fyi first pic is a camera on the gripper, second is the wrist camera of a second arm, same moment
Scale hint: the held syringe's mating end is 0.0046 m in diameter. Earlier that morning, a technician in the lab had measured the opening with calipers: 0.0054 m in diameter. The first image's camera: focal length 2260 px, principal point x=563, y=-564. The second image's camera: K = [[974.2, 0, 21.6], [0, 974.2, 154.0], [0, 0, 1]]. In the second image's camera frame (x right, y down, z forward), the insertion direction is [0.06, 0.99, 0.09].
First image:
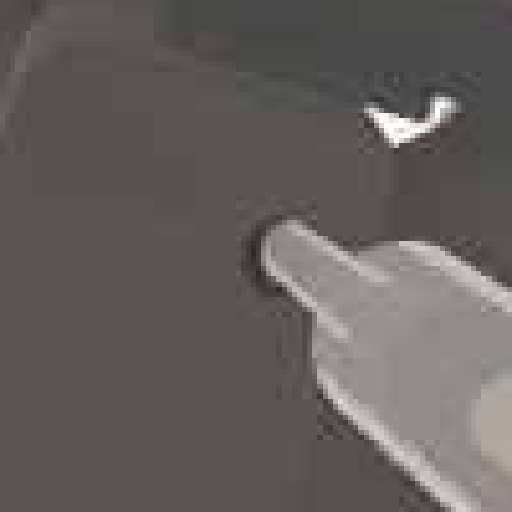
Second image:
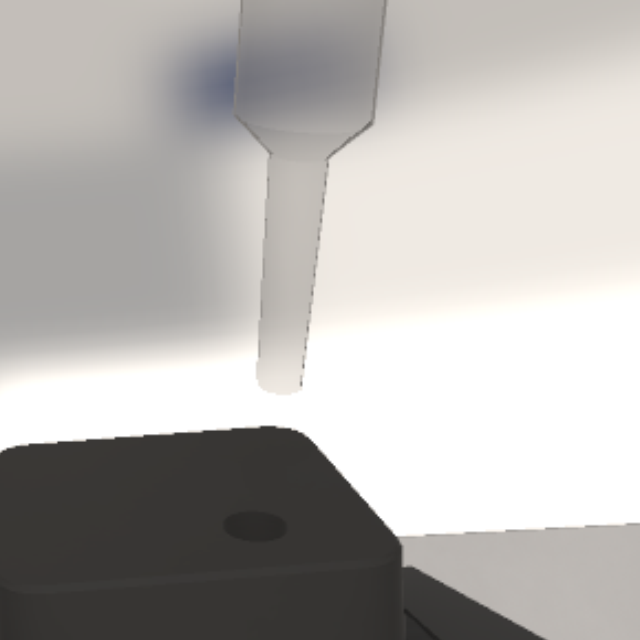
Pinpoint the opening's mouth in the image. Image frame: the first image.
x=278, y=258
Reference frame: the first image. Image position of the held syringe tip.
x=287, y=250
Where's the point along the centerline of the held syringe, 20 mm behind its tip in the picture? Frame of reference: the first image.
x=382, y=321
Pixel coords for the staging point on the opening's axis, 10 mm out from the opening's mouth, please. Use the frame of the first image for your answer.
x=292, y=293
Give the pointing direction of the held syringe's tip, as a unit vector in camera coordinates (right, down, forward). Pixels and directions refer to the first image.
[-0.40, 0.11, 0.91]
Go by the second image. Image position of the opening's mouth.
x=254, y=526
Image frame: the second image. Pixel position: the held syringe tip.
x=278, y=384
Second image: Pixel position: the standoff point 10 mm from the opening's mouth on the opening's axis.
x=249, y=408
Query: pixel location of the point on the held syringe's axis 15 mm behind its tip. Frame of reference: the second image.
x=293, y=213
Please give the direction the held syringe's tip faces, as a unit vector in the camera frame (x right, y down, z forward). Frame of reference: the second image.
[-0.01, 0.96, 0.26]
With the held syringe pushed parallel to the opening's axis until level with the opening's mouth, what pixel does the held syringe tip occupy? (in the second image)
x=284, y=515
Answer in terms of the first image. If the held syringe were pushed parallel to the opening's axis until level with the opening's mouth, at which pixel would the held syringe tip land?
x=272, y=213
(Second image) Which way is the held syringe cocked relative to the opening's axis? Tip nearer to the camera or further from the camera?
Further
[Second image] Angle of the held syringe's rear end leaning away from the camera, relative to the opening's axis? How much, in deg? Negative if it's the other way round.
-9
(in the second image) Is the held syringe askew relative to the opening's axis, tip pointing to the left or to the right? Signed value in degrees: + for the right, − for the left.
-6
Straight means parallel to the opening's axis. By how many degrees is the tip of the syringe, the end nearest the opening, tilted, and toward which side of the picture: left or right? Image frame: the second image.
6° to the left
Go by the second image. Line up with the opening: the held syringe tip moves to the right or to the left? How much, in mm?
2.4 mm left
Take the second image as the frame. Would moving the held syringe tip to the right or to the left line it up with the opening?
Left
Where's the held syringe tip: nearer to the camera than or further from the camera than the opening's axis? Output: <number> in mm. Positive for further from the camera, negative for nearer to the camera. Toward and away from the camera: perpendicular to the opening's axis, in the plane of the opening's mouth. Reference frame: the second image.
+2.1
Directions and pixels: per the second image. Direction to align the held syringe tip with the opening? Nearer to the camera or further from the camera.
Nearer
